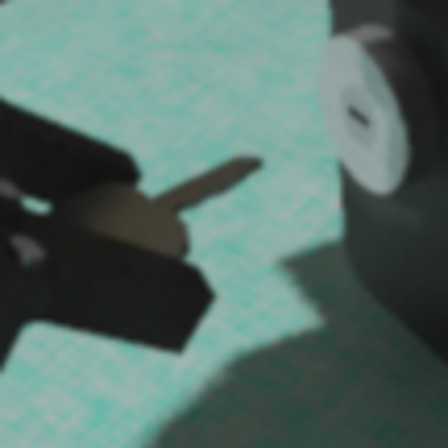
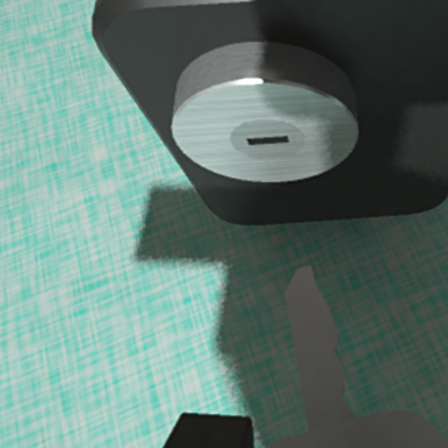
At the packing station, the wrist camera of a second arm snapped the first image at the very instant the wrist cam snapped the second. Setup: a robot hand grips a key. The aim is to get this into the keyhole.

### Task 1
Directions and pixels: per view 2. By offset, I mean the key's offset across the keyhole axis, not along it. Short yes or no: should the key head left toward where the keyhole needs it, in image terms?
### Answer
Yes
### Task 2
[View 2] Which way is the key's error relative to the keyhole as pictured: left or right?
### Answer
Right
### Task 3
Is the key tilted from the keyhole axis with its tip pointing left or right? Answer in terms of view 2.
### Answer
Left
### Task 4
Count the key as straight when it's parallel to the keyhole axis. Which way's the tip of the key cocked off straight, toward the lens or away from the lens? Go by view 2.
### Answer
Away
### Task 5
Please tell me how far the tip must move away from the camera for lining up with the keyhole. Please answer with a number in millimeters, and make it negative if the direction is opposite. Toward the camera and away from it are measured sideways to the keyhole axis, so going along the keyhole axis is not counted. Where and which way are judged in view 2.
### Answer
3.2
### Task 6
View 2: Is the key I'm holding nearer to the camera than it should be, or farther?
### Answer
It's nearer than it should be.
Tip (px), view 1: (259, 161)
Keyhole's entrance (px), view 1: (358, 116)
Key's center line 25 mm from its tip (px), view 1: (141, 221)
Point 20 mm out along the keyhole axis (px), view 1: (265, 150)
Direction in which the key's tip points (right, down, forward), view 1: [0.70, -0.43, 0.57]
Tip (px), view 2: (304, 269)
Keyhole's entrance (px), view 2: (268, 140)
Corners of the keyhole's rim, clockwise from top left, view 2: (246, 138), (287, 135), (289, 142), (249, 145)
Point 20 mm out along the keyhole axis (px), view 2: (266, 250)
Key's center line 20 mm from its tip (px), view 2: (334, 416)
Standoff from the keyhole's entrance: 24.2 mm
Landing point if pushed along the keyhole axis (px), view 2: (301, 130)
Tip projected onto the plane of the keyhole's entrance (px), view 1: (375, 118)
